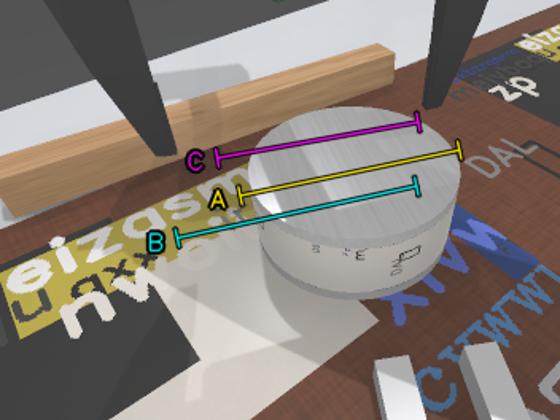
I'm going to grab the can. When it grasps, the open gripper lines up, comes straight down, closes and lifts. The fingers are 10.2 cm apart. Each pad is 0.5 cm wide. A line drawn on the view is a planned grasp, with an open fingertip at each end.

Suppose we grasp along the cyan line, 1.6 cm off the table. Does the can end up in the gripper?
No
